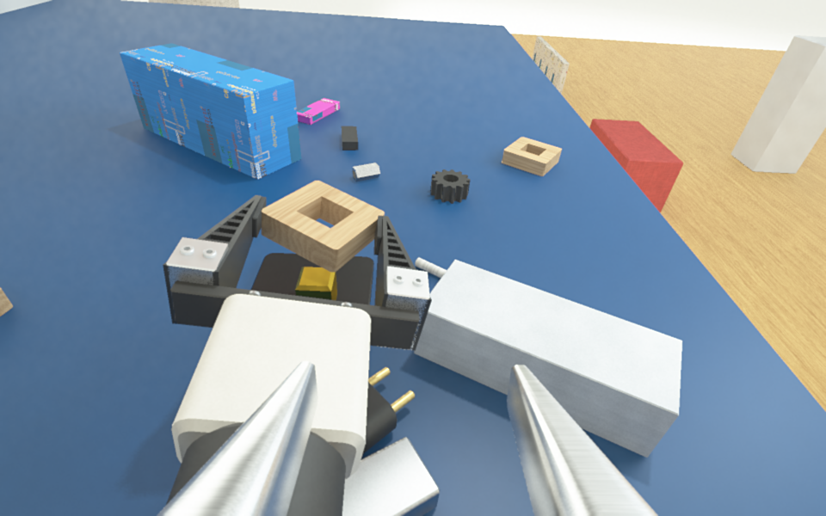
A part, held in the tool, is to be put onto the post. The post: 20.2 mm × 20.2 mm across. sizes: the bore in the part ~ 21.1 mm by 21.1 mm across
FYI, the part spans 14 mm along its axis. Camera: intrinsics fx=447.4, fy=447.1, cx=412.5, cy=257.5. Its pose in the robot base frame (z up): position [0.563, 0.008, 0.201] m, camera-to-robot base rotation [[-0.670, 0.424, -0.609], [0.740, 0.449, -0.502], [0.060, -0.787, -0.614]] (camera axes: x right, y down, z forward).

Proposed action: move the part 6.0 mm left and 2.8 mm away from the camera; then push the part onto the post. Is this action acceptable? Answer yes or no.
No. Tilt the part's top 9° left, pivoting on its lower end. Turn it 28° counterclockwise, as seen from its top. Then make that move, and push it straight on.
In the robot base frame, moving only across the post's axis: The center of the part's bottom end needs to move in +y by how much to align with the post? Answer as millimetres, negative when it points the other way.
-5.8
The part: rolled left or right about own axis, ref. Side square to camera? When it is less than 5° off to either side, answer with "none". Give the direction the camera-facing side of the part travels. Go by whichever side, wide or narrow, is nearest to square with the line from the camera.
left
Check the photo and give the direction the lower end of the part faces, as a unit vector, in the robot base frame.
[0.11, -0.11, -0.99]
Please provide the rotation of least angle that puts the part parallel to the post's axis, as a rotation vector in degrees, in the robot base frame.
[6, 6, 0]
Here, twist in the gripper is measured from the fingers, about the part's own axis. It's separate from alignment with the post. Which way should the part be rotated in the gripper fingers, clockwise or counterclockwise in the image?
Counterclockwise
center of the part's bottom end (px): (323,234)
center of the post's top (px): (315,276)
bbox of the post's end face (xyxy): [299, 266, 331, 286]
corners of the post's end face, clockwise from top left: (304,266), (331,268), (327,286), (299,285)
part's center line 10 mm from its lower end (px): (325,218)
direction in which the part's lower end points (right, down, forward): [-0.21, 0.77, 0.60]
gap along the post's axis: 31.3 mm
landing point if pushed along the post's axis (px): (326,278)
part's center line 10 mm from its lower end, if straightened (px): (322,218)
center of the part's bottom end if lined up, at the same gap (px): (311,231)
